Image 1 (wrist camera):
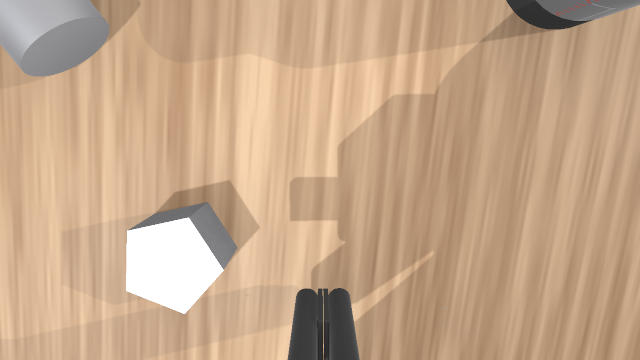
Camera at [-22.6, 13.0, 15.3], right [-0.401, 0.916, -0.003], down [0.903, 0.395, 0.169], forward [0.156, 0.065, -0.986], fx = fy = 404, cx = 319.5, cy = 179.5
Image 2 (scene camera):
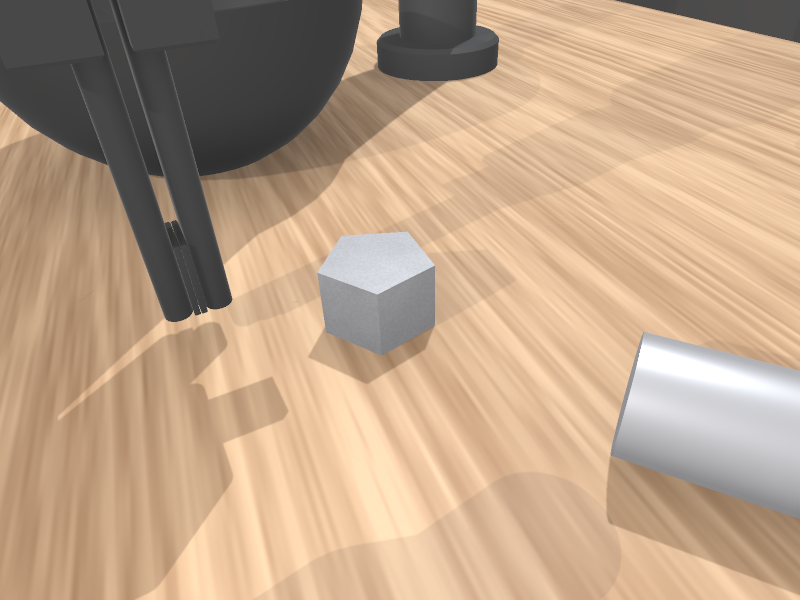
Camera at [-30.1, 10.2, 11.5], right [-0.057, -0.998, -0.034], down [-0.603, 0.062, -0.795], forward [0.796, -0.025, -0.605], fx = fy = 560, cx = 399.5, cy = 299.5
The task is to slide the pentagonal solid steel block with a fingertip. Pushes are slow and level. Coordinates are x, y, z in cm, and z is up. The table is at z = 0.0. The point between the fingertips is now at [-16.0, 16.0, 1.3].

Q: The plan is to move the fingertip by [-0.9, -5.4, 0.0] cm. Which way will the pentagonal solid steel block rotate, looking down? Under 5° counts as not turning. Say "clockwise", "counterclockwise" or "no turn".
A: counterclockwise

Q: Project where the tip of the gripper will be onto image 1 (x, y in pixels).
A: [196, 232]

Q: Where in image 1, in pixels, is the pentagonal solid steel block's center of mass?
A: [181, 253]

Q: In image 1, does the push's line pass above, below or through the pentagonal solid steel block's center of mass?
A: Above it
